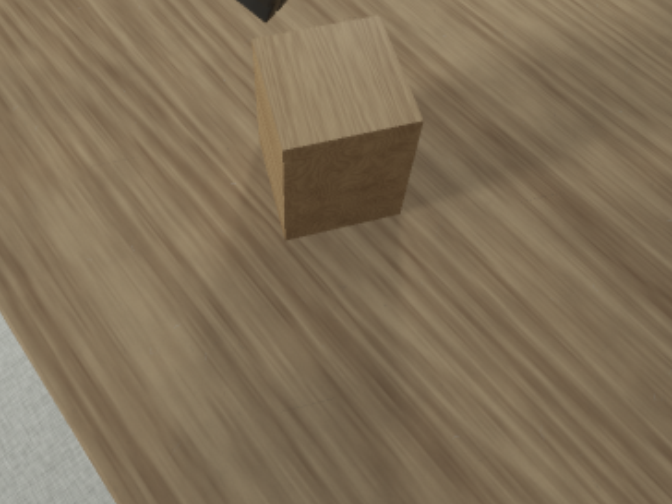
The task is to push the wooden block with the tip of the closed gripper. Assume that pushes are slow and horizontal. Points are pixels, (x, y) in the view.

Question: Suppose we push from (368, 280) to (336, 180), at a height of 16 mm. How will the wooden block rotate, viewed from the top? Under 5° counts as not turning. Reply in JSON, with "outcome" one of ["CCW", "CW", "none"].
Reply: {"outcome": "none"}
